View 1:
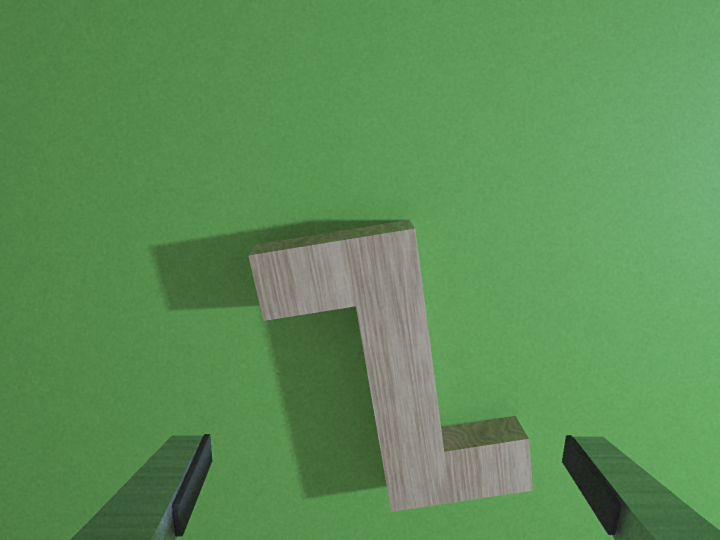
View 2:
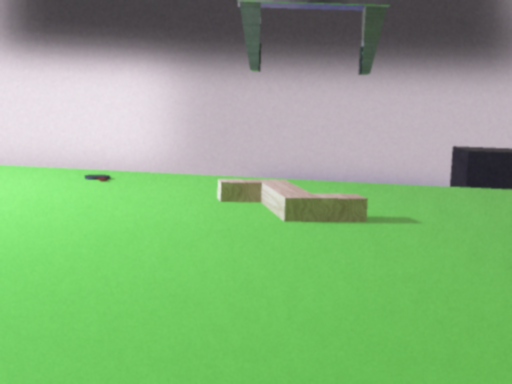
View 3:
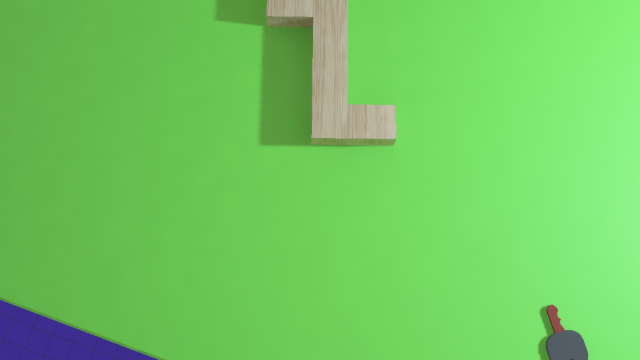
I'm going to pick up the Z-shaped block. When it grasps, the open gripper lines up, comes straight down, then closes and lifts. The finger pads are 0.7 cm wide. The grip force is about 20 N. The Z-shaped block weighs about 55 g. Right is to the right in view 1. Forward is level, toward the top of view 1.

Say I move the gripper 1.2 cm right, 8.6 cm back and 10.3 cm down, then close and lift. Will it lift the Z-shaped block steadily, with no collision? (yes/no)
no

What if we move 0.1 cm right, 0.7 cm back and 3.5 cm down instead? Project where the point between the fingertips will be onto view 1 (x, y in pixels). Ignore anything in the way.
(380, 391)

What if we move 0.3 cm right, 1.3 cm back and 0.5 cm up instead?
(402, 517)

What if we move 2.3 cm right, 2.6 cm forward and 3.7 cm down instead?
(464, 275)

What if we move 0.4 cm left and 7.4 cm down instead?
(361, 317)

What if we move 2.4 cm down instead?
(381, 389)

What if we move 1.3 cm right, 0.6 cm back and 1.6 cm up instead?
(464, 530)
